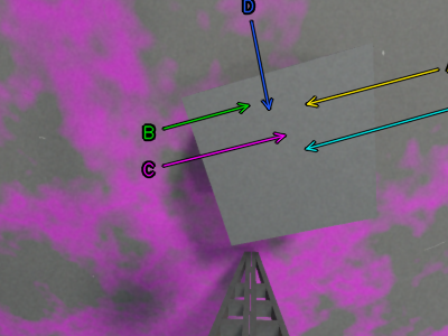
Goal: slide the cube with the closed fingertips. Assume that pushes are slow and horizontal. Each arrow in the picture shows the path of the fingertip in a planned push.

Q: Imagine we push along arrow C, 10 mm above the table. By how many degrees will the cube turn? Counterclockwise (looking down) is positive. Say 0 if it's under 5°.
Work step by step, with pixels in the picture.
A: The push goes from [163, 165] to [284, 135].
In the picture, it goes mostly right.
The center of mass is at [281, 144]. Projected to the push's height, it's at [278, 136].
The push's line passes through the center of mass.
Pushing right, through the center of mass, slides it with almost no turn.
Answer: 0
